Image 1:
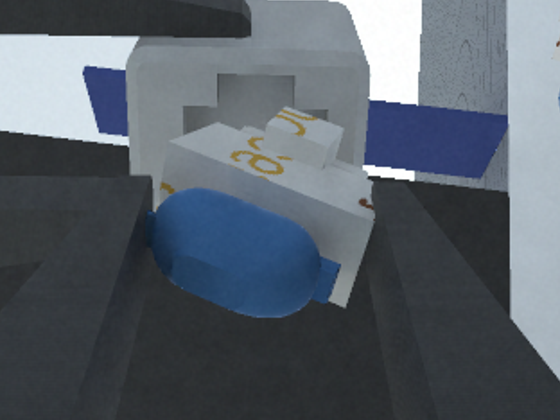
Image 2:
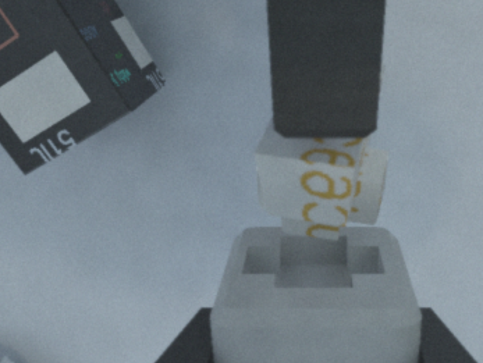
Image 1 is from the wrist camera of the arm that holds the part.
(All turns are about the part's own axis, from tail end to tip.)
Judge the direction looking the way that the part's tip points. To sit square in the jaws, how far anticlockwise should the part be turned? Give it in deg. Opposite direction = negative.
12

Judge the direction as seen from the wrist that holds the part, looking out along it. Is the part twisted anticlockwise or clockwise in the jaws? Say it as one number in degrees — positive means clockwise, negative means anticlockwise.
12

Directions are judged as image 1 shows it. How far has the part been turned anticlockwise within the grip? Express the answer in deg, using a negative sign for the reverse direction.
-12

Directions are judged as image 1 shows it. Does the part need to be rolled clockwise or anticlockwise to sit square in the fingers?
Anticlockwise
